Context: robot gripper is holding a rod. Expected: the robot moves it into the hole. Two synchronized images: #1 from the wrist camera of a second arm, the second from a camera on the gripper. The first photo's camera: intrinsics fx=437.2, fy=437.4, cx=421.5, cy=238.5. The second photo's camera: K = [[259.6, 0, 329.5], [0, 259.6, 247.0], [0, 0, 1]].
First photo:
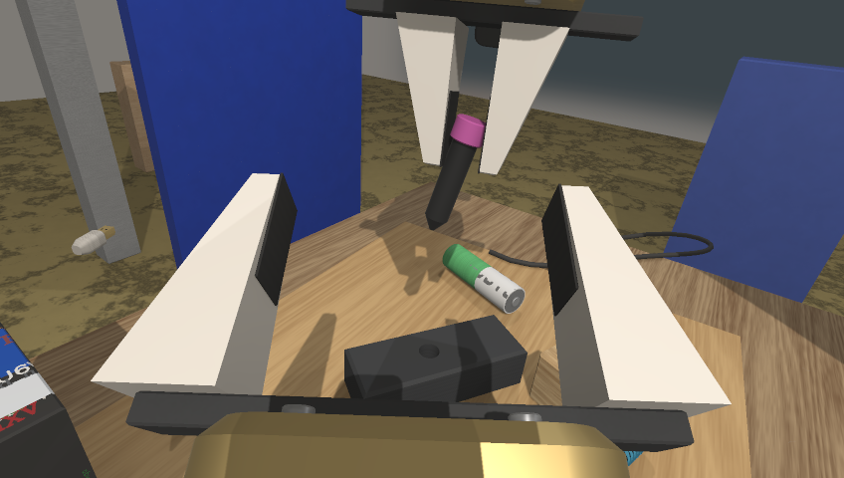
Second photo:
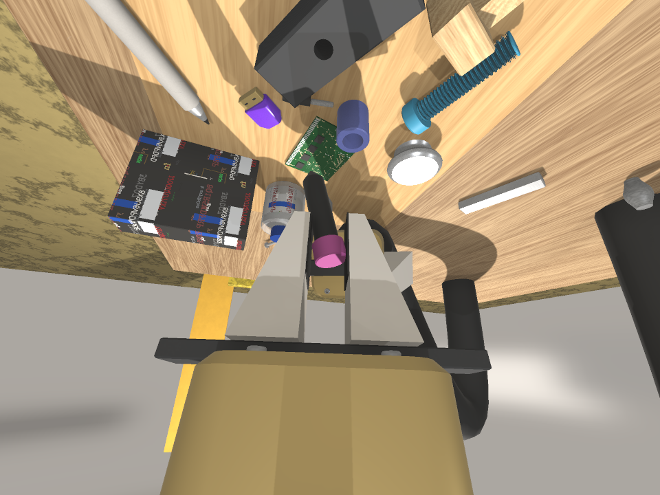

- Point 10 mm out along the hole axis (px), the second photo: [322, 61]
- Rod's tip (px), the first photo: [431, 229]
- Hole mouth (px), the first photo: [429, 350]
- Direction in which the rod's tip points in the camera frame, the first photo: [-0.32, 0.85, 0.42]
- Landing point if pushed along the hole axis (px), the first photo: [418, 362]
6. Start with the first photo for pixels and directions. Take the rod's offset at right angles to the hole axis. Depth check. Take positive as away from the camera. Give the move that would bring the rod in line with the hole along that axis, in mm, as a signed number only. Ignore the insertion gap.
+10
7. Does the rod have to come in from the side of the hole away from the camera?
No
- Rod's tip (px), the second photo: [311, 172]
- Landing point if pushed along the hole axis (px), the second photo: [318, 68]
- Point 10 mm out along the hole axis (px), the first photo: [430, 336]
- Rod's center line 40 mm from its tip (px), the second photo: [327, 242]
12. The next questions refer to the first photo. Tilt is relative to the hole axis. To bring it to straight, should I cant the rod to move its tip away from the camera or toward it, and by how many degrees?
Tip away from the camera, 3°
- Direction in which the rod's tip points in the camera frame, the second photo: [-0.20, -0.86, 0.46]
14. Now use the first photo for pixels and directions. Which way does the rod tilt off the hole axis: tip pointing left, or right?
Left
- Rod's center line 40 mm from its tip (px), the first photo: [465, 141]
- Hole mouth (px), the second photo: [323, 49]
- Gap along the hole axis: 77 mm
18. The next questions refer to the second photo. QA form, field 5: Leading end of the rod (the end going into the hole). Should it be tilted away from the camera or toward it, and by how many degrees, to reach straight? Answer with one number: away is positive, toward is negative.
-7°
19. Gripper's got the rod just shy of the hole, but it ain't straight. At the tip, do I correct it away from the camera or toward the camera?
Toward
